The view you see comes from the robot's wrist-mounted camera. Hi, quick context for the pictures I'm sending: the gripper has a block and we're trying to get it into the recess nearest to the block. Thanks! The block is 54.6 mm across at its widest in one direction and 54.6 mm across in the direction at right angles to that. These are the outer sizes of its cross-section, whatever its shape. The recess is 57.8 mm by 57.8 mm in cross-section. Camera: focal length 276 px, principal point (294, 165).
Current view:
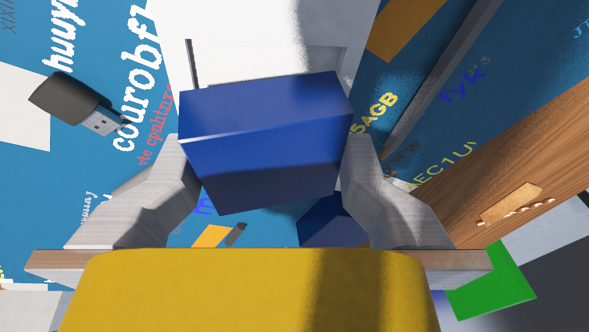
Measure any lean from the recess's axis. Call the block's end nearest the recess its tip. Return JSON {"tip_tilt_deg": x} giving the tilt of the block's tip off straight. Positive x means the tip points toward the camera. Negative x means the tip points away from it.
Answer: {"tip_tilt_deg": 4}
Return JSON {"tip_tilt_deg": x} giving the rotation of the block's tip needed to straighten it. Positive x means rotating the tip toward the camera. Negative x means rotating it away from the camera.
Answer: {"tip_tilt_deg": -4}
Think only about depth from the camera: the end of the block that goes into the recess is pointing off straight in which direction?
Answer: Toward the camera
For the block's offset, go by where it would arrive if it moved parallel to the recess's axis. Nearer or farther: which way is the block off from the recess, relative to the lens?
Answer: Farther
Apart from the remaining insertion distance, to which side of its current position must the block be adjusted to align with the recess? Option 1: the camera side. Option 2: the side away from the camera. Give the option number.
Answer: 1
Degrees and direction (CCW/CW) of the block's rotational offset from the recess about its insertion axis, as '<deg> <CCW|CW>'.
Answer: 8 CCW
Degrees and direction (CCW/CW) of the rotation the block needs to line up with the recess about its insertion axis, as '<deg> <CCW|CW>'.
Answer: 8 CW
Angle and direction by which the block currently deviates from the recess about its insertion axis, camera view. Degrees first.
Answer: 8° counterclockwise
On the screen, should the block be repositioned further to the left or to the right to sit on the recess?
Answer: It should be repositioned further to the right.
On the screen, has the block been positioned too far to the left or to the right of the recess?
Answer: It has been positioned too far to the left.
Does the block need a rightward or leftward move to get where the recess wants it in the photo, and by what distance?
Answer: Rightward, 1 mm
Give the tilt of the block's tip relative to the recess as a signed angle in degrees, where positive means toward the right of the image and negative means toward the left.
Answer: -4°
